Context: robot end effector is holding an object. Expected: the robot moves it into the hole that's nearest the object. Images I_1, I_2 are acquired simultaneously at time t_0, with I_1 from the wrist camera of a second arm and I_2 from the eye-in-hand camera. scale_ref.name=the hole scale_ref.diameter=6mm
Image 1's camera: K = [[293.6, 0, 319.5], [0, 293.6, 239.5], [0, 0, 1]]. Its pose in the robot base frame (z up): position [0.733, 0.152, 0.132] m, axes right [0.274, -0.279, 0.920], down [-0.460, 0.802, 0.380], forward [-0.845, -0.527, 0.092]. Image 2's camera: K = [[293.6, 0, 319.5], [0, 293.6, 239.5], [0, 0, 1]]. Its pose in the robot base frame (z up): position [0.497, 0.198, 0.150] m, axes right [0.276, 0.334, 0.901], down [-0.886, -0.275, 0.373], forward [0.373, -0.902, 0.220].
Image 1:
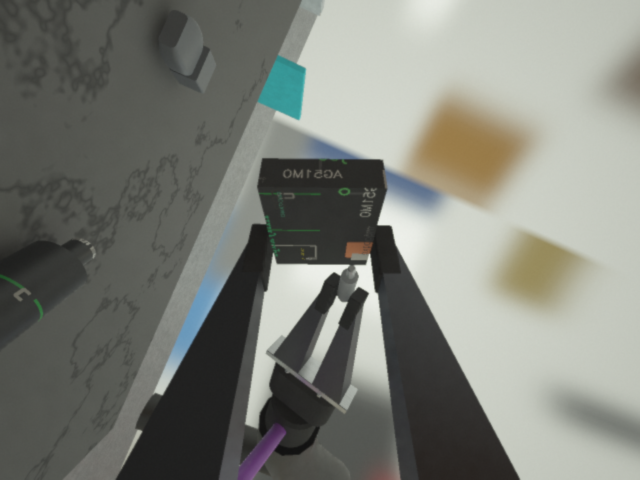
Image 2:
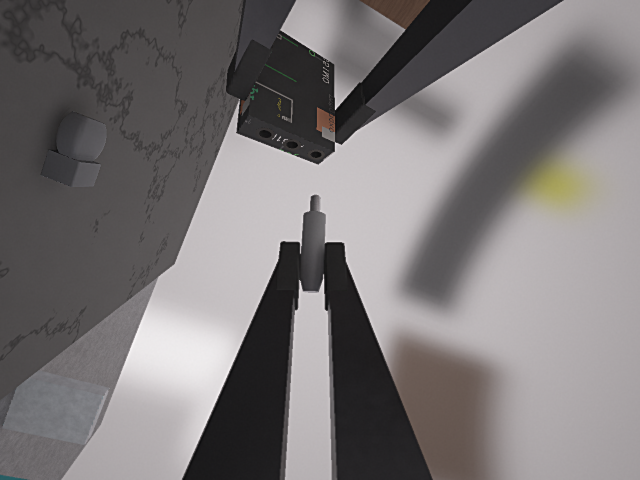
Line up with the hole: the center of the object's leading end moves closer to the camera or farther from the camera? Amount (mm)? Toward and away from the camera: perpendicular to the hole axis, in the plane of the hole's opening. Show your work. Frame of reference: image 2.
Image 2: tip at (315, 196), hole at (316, 154)
Image 1: tip at (352, 268), hole at (352, 253)
Let g be the gap along the axis, d the offset away from image 2's camera, and s the offset to the right in image 2
s ≈ 0.1 mm
In image 2 it looks 21.2 mm out along the axis: 0.84 g + 0.55 d = 21.2
In image 1 it looks 9.4 mm out along the axis: 0.52 g - 0.79 d + 0.32 s = 9.4
Solving: g = 23.1 mm, d = 3.3 mm
Answer: closer, 3.3 mm
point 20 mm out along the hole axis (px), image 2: (315, 187)
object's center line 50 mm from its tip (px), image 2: (310, 290)
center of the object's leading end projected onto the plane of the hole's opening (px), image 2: (316, 158)
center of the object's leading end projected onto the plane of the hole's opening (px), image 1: (355, 248)
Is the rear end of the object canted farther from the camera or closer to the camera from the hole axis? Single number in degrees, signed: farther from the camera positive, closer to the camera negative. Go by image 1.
0
